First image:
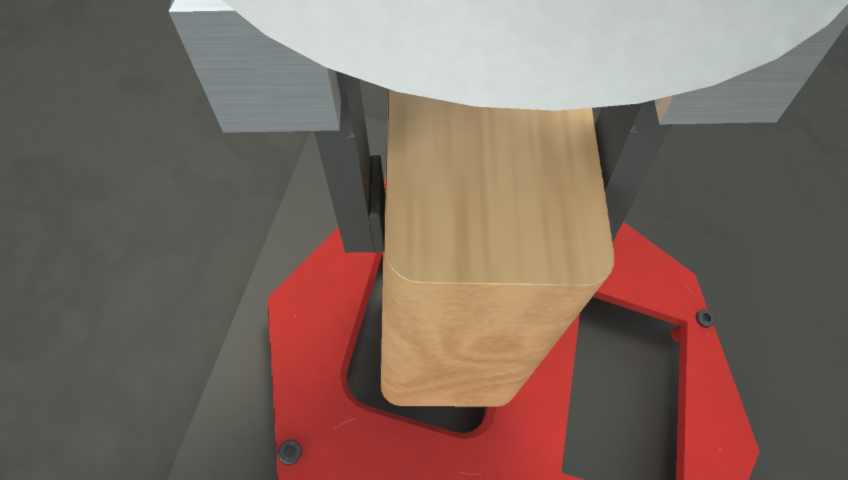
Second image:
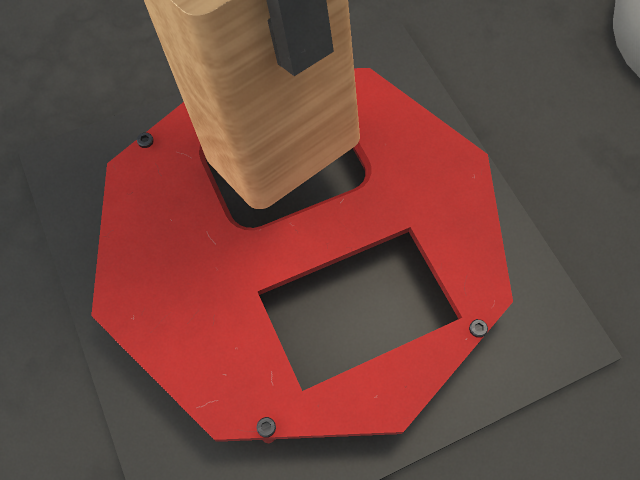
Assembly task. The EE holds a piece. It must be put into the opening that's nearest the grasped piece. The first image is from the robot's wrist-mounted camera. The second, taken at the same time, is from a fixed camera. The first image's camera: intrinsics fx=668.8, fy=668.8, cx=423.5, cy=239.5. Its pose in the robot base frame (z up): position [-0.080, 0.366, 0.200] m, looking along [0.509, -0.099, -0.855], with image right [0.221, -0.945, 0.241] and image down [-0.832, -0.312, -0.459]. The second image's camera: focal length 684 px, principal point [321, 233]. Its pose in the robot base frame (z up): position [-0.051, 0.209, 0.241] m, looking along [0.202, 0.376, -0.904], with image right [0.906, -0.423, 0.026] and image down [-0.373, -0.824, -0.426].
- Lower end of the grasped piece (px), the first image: [446, 319]
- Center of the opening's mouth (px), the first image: [434, 328]
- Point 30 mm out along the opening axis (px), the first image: [463, 288]
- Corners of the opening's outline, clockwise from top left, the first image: [389, 231], [514, 272], [484, 438], [340, 395]
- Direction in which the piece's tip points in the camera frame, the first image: [-0.07, 0.45, 0.89]
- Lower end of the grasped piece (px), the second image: [282, 146]
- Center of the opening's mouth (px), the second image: [285, 159]
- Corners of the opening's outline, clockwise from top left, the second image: [197, 141], [326, 94], [373, 178], [239, 232]
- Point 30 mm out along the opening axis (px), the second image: [283, 113]
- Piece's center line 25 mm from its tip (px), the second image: [271, 98]
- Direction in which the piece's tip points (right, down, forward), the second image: [0.10, 0.53, 0.84]
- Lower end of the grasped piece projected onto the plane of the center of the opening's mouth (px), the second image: [283, 162]
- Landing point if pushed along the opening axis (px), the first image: [436, 333]
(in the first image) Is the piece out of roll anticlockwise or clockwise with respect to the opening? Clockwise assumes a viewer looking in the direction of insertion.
Anticlockwise
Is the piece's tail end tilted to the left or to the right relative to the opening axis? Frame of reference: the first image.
Left
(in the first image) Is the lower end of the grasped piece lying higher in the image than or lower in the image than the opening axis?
Lower
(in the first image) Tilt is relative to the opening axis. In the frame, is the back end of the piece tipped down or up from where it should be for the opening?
down
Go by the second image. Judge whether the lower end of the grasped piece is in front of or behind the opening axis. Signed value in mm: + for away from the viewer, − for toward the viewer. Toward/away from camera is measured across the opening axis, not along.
-1.3
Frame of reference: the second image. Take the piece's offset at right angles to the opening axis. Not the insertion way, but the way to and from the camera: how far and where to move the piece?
1.3 mm farther from the camera
